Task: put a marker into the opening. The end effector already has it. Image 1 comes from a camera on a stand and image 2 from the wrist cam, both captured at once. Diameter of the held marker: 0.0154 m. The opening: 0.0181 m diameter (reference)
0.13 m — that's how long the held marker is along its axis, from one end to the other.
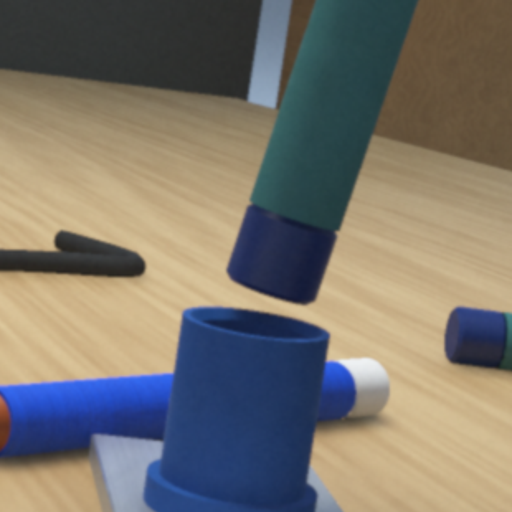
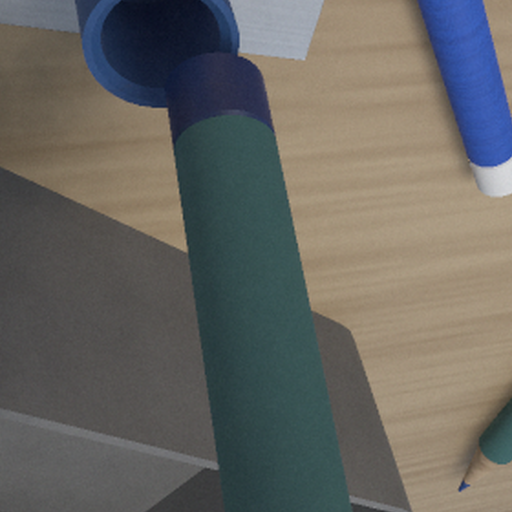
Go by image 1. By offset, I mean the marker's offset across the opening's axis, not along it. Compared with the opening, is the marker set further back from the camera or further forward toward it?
Further back
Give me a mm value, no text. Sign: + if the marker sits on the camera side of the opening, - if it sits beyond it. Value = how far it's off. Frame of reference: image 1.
-8
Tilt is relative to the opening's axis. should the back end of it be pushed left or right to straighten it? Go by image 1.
left
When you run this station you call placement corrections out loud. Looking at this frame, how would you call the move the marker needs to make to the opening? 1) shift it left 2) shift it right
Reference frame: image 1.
1
